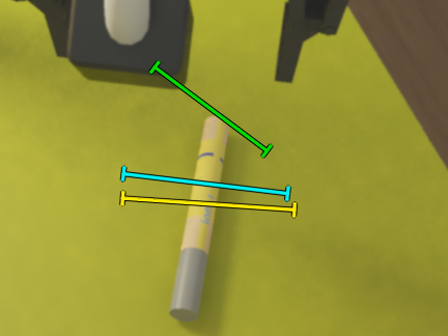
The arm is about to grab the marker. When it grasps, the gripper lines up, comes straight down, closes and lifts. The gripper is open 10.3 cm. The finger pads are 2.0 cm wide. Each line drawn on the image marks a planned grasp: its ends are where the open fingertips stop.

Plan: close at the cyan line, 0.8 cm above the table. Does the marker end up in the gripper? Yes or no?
Yes
